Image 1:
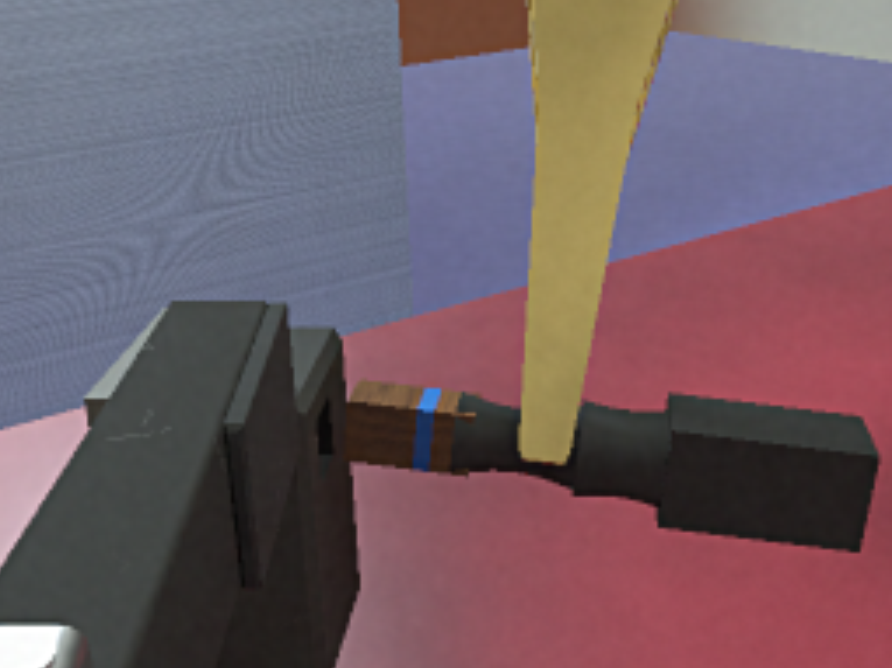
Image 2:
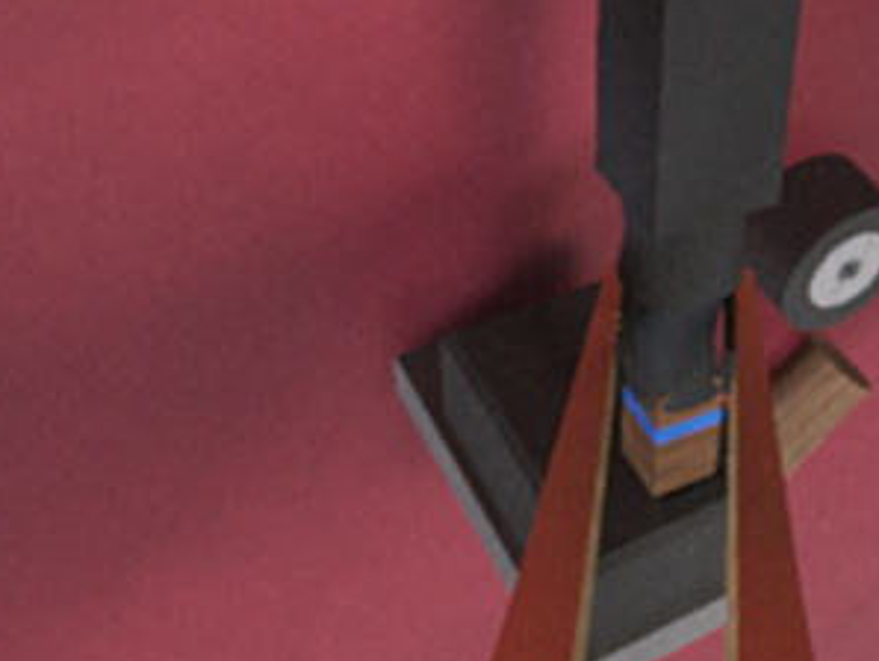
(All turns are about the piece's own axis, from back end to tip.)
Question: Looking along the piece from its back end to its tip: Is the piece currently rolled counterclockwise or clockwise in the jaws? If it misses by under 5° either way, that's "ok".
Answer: Counterclockwise
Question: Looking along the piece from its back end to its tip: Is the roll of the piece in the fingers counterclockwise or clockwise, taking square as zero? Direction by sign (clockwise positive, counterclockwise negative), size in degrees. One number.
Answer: -31
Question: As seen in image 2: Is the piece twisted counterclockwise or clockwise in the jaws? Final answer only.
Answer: Counterclockwise
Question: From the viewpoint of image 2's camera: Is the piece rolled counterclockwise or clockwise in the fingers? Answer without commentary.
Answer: Counterclockwise
